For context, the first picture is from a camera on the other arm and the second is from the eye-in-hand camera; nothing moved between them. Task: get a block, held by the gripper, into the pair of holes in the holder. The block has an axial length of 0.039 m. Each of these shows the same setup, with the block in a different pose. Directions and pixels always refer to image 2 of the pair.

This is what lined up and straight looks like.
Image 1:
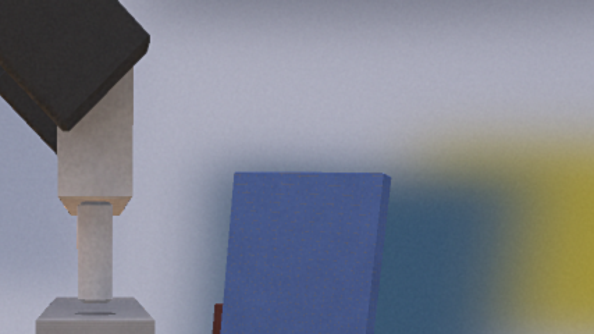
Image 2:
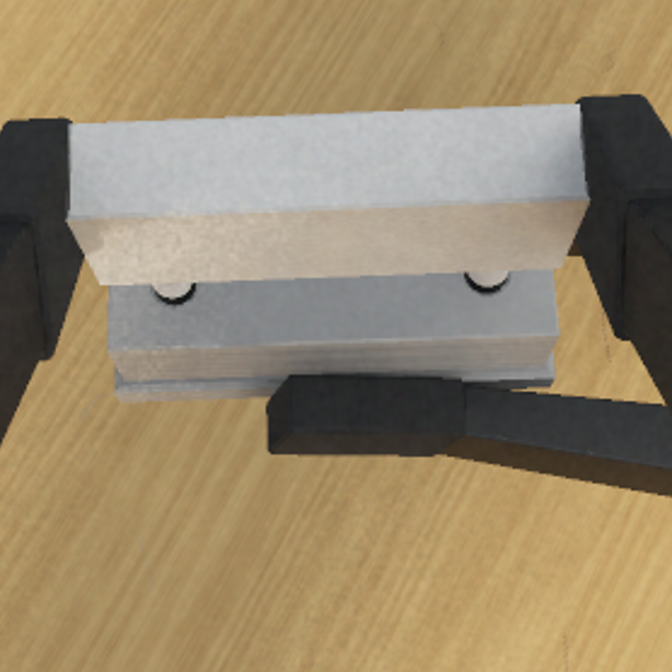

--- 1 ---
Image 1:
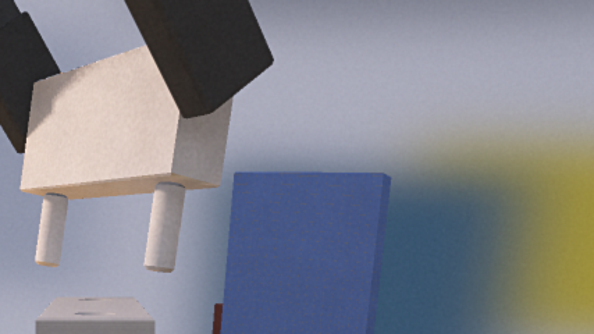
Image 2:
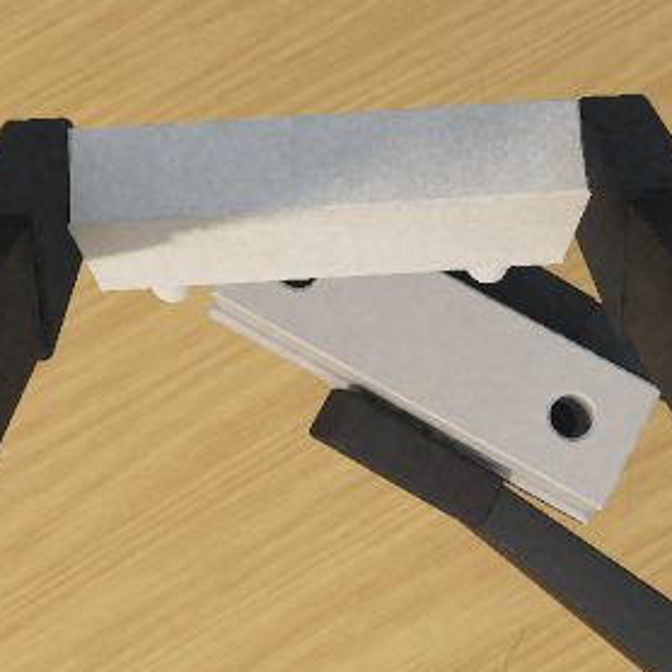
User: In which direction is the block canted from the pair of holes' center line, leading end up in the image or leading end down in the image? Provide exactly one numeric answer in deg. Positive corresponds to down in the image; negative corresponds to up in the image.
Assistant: 9
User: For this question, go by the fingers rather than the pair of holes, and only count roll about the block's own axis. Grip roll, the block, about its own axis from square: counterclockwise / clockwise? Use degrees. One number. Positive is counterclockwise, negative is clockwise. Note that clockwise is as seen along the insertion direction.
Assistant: 1
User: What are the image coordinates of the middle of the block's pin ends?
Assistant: (329, 273)

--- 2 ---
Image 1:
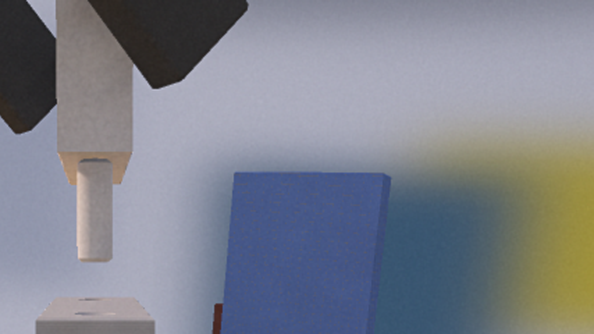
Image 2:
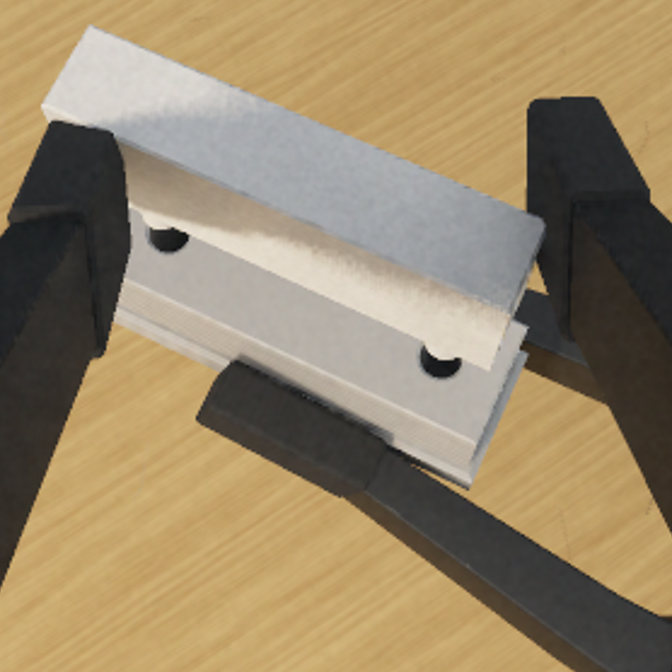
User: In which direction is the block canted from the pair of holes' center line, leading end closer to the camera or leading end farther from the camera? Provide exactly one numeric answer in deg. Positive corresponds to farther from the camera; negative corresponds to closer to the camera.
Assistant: 0
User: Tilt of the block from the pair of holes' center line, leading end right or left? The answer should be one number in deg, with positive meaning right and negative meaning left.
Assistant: 0
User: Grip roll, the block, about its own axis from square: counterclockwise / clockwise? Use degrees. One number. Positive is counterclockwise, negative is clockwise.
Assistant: -28
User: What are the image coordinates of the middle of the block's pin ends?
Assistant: (300, 274)

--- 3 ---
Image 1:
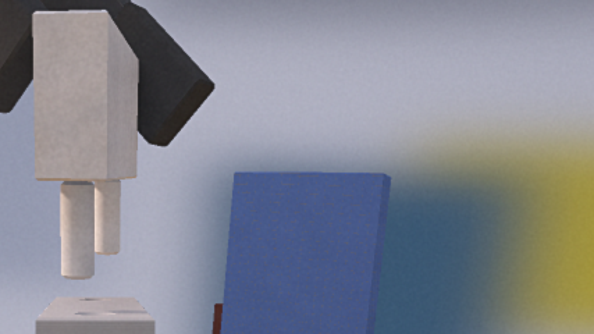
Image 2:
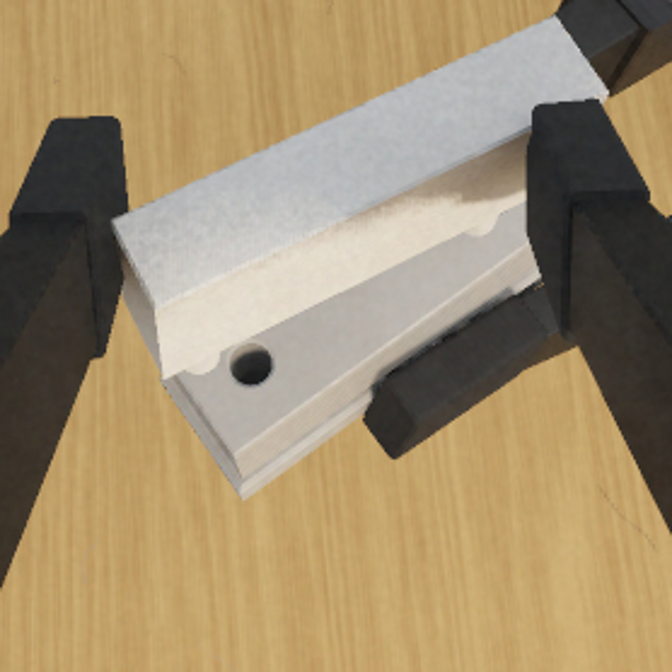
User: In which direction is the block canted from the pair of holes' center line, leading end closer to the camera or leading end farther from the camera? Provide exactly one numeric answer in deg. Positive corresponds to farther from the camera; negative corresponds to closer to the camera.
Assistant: -3
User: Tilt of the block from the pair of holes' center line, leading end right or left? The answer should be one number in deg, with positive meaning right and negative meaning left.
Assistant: -4
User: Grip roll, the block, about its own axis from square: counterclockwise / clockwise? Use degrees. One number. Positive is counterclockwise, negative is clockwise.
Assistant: 27
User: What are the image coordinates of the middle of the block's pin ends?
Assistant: (339, 285)

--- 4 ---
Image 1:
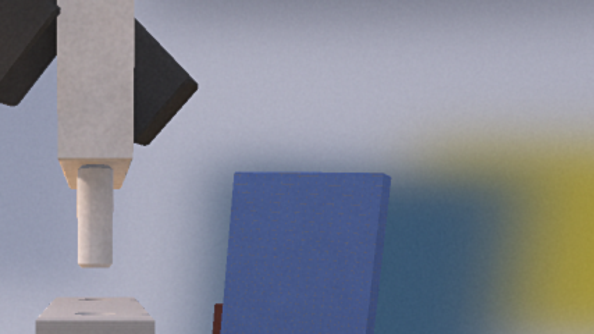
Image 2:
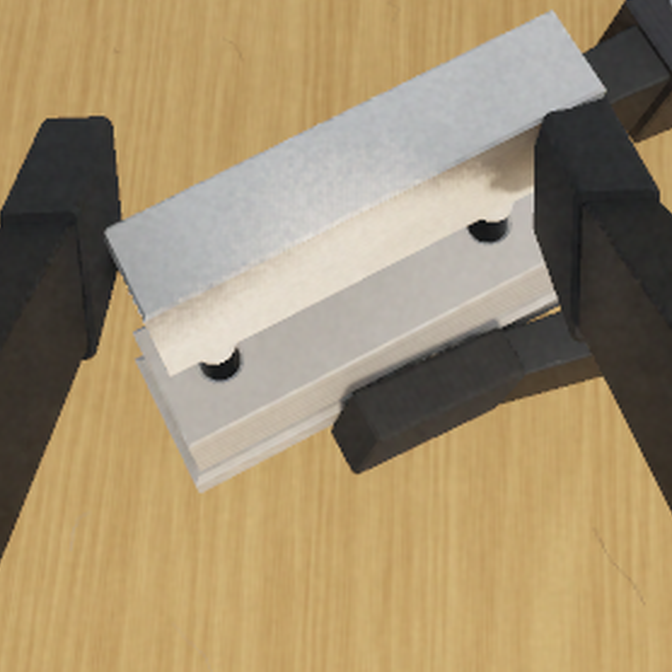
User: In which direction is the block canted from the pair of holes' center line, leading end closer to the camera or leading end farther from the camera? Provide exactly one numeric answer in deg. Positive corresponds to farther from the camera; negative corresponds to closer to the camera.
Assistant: 0
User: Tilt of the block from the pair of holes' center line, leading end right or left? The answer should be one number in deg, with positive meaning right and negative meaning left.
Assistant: 0
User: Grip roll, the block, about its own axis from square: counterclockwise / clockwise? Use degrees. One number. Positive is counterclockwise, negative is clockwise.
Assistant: 26
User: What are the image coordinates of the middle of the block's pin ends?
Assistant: (355, 273)
